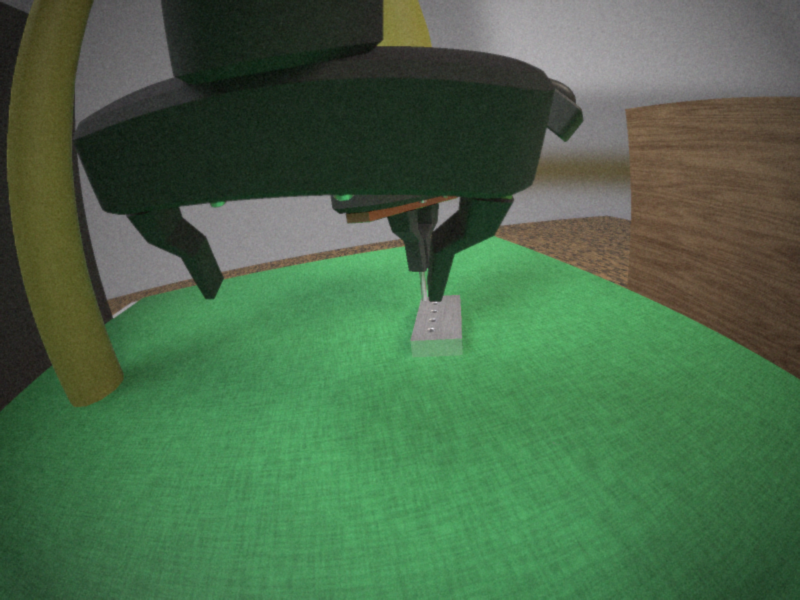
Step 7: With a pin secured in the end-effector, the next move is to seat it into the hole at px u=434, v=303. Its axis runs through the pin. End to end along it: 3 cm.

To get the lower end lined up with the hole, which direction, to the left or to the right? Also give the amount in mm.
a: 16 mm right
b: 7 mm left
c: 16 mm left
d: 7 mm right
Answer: d
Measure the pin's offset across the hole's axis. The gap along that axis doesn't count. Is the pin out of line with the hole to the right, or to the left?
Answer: left
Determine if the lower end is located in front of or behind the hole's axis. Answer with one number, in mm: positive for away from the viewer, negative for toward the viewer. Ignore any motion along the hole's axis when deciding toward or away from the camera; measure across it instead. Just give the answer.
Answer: 9
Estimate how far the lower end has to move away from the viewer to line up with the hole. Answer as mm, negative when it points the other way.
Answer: -9
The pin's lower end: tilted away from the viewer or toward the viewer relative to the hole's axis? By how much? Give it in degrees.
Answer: 1 degree away
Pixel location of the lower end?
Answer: [424, 299]
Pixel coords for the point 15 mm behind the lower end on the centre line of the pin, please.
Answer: [422, 280]
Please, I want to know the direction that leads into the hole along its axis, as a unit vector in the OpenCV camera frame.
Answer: [0.12, 0.93, 0.34]
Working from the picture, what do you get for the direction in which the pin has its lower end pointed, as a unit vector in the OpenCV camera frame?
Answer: [0.11, 0.93, 0.35]
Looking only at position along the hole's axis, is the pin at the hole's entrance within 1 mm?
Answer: yes
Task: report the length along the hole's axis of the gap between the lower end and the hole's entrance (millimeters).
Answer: 0
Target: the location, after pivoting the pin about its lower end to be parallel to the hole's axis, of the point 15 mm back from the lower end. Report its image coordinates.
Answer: [422, 280]
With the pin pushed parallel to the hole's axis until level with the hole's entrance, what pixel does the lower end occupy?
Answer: [424, 300]
